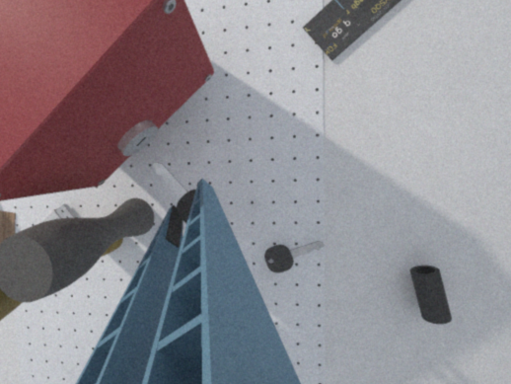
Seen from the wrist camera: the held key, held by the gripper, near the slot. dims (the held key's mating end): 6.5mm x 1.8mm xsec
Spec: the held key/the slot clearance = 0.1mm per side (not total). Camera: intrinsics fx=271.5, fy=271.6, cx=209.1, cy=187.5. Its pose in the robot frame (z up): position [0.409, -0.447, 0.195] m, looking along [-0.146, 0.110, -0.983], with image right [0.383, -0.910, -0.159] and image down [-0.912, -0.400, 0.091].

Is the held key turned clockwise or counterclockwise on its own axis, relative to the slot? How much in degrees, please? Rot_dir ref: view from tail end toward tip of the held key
Hard to tell from this view: probably between 12.0 degrees clockwise and 27.0 degrees counterclockwise. A closer look or another angle would help.
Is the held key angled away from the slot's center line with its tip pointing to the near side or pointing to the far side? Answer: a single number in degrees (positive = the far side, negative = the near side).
0.2
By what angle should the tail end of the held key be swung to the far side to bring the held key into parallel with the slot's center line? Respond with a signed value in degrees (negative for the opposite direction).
0.2
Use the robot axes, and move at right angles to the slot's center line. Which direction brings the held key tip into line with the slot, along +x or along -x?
+x
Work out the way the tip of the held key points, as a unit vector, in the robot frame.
[0.41, 0.91, 0.00]
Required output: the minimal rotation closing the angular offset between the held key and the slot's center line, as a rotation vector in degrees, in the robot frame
[0, 0, -1]
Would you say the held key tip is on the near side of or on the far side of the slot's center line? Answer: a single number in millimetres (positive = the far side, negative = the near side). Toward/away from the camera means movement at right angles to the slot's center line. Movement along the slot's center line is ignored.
-1.2
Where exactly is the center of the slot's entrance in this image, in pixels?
(141, 141)
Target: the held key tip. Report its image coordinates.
(154, 163)
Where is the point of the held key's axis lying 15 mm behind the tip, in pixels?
(173, 184)
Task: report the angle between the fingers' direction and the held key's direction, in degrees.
66.4 degrees
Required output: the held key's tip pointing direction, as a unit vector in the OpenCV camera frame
[-0.67, -0.74, 0.04]
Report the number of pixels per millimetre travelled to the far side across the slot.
0.6
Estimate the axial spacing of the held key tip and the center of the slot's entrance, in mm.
14.1 mm
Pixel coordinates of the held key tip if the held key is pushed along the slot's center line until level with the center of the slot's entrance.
(137, 143)
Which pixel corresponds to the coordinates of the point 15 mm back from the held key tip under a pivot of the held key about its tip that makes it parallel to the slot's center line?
(172, 184)
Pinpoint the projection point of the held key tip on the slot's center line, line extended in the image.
(158, 161)
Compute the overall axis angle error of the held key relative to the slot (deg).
1.4 degrees
